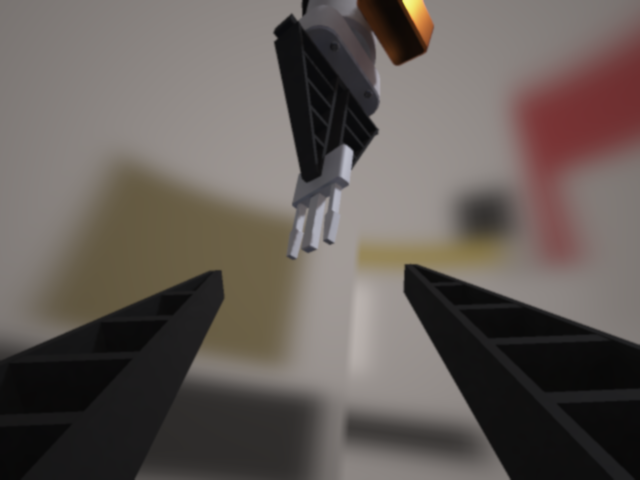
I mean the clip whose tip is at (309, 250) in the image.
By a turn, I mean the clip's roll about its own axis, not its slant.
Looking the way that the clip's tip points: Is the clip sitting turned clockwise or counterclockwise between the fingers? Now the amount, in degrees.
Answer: Clockwise, 9°
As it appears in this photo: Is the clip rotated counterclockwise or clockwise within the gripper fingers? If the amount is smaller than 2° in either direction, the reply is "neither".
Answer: Counterclockwise
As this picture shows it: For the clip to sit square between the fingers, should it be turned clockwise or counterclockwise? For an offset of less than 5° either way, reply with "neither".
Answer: Clockwise
